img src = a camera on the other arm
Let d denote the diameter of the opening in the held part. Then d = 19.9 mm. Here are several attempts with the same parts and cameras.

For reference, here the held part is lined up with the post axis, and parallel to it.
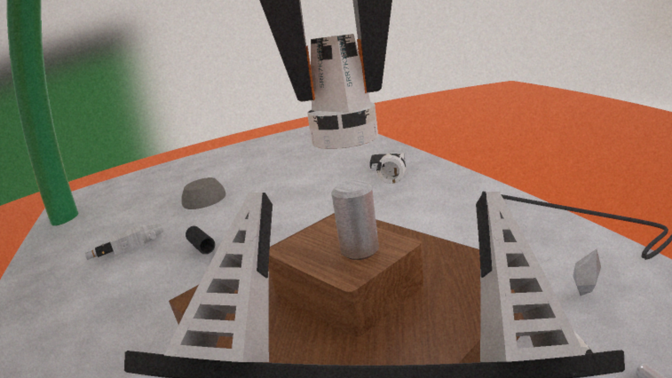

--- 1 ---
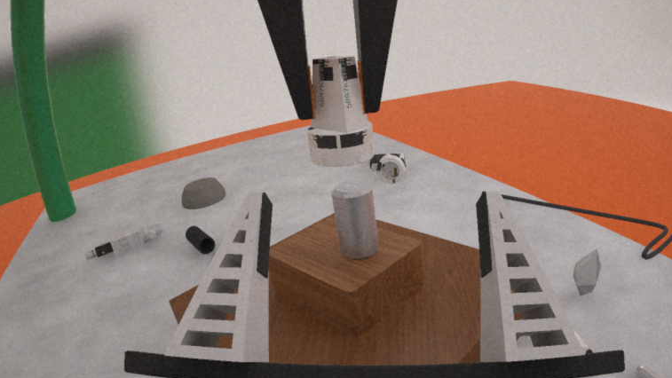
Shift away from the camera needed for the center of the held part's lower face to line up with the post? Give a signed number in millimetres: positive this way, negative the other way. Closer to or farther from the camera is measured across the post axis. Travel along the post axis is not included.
-5.6
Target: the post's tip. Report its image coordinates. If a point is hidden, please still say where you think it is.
(351, 185)
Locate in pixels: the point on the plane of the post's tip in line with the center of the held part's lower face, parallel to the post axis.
(345, 182)

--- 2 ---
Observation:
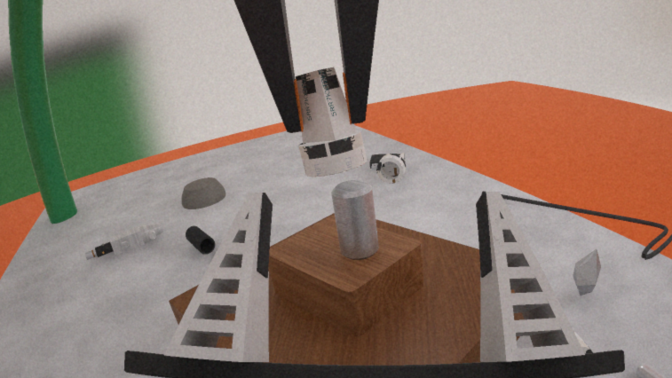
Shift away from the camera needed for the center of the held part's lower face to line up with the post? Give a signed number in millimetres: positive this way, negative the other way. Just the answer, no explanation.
-6.7
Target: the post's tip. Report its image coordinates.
(351, 185)
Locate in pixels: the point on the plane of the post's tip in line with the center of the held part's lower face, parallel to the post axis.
(338, 182)

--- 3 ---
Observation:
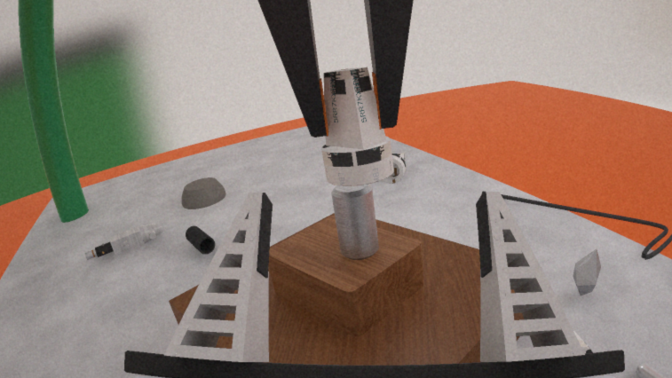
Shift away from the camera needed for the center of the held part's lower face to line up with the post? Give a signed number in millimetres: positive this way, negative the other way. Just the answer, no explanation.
8.6
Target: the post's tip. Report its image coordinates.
(351, 185)
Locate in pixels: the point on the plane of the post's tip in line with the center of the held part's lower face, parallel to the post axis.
(362, 191)

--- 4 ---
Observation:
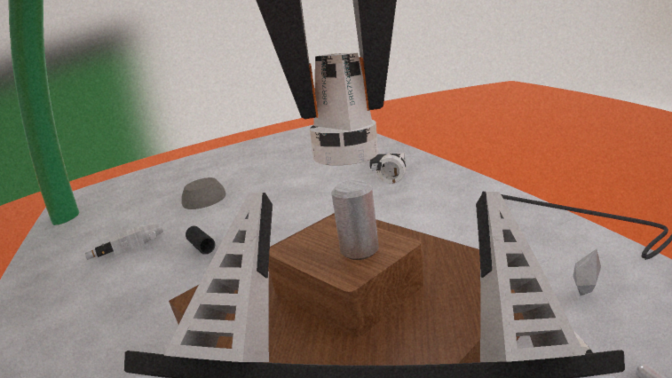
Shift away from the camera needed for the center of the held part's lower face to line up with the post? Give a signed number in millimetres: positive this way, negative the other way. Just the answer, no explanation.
-2.1
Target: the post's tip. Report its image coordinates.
(351, 185)
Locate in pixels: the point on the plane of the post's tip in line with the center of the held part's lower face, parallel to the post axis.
(349, 184)
